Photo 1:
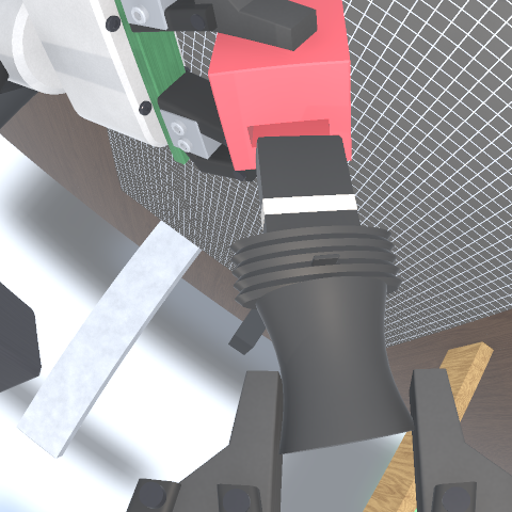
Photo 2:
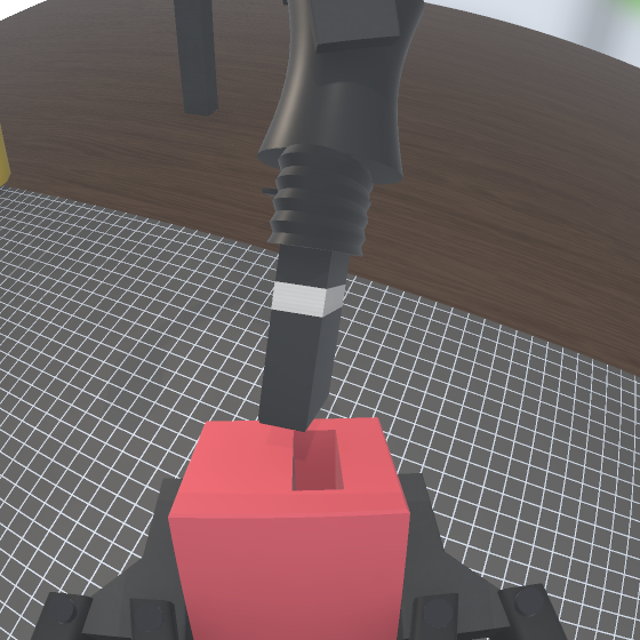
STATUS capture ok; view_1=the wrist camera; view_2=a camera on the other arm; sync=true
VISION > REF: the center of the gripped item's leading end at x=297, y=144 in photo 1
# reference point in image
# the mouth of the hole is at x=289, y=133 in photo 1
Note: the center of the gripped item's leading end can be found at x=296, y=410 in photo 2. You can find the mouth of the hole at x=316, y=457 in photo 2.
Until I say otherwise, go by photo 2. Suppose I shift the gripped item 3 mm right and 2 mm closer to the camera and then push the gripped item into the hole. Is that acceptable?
No. Tilt the gripped item's back end 9.2° left and 5.5° closer to the camera, pivoting on its tip. Twist it 12.6° counterclockwise, as seen from its back end. Then make that move, and guide it straight in.

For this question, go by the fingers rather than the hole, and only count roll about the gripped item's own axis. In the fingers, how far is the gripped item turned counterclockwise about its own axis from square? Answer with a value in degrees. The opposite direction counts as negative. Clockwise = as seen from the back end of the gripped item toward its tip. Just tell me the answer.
-14.1
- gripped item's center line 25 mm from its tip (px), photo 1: x=312, y=238
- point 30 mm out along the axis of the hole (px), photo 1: x=289, y=229
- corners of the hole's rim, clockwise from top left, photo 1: x=246, y=126, x=329, y=118, x=330, y=140, x=251, y=147
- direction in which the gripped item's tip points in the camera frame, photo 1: [-0.20, -0.92, 0.33]
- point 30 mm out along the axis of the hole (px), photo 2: x=312, y=271
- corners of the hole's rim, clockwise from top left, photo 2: x=293, y=430, x=335, y=429, x=344, y=489, x=291, y=490
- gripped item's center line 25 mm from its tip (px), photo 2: x=318, y=254
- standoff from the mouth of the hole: 7 mm
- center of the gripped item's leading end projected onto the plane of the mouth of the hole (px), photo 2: x=297, y=450
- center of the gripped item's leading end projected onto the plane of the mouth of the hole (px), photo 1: x=297, y=123
